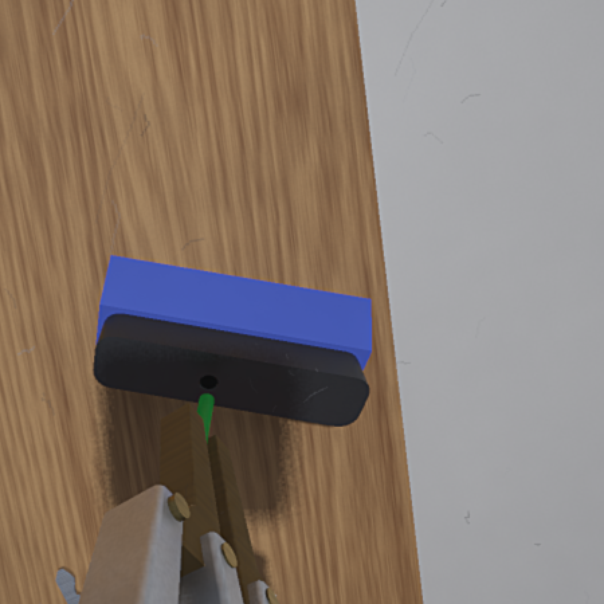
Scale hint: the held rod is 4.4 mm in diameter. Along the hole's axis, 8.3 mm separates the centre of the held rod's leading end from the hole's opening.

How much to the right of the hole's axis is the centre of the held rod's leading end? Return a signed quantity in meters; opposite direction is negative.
-0.0005
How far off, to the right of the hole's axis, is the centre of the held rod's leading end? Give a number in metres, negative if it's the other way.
-0.0005
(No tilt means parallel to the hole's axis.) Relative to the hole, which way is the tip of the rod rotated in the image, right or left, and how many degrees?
Right, 5 degrees
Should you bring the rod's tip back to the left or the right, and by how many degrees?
The left, 5°
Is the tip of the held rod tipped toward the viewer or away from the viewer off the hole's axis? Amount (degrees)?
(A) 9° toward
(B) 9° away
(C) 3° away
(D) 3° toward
B
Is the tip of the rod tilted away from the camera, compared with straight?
Yes
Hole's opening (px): [208, 382]
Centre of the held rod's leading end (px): [206, 400]
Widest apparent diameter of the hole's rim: 17 px
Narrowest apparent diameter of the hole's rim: 14 px
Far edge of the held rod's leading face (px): [206, 406]
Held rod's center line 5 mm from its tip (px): [205, 408]
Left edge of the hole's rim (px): [199, 382]
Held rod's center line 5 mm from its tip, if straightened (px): [206, 410]
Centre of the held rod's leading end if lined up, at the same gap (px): [208, 399]
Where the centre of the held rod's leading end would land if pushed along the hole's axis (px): [207, 383]
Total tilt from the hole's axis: 10°
